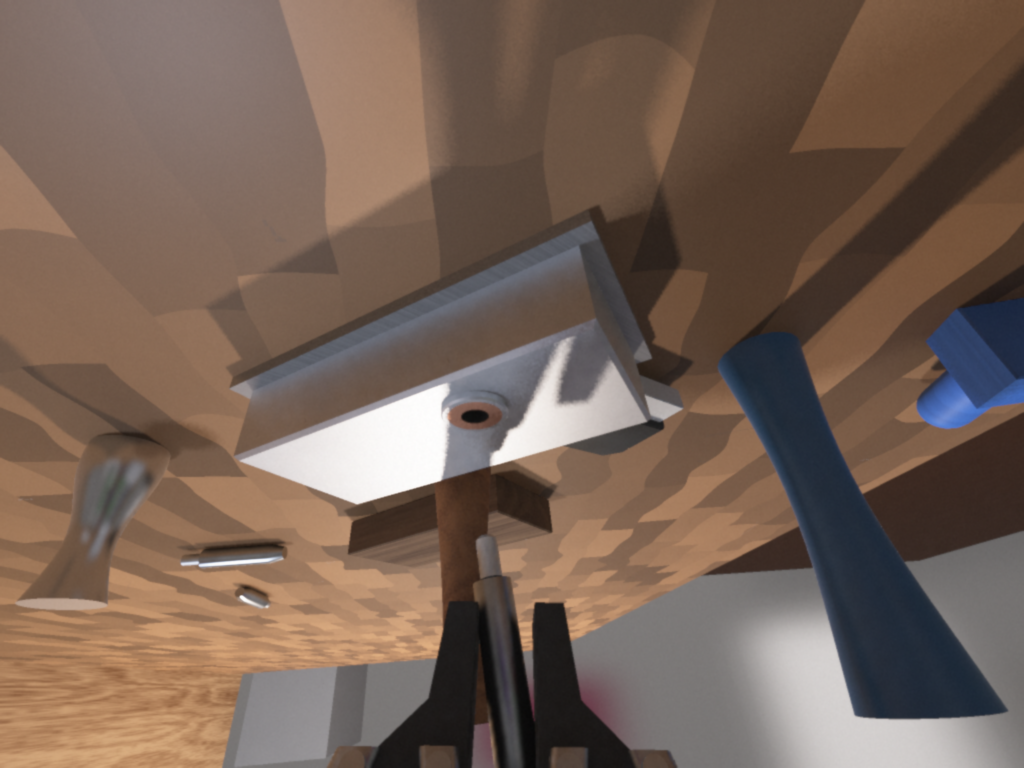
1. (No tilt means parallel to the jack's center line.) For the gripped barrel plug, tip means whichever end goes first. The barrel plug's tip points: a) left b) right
a
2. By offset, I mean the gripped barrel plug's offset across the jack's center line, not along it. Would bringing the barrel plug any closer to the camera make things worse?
No
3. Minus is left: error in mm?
2 mm
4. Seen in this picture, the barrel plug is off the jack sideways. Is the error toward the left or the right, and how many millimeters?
Toward the right, 2 mm
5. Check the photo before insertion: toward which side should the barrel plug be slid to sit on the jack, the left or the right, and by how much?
The left, 2 mm
